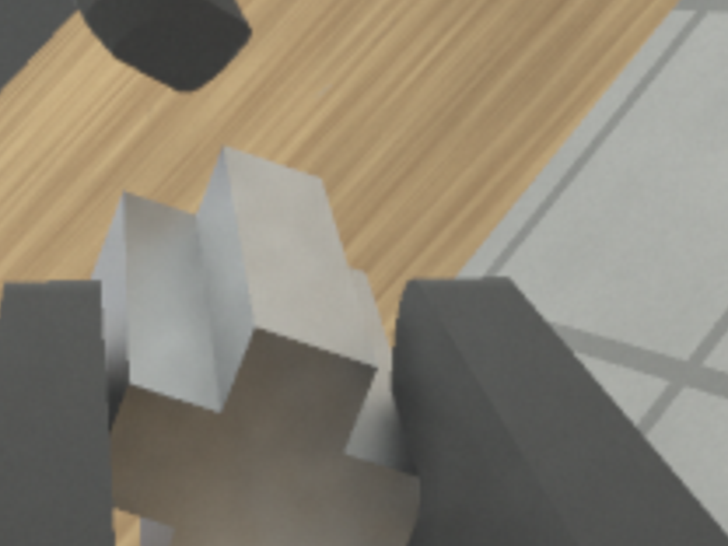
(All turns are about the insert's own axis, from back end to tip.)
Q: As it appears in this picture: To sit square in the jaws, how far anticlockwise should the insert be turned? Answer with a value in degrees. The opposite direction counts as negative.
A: 19.6
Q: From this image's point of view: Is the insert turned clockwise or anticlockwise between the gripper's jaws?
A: clockwise
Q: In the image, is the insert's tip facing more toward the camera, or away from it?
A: away
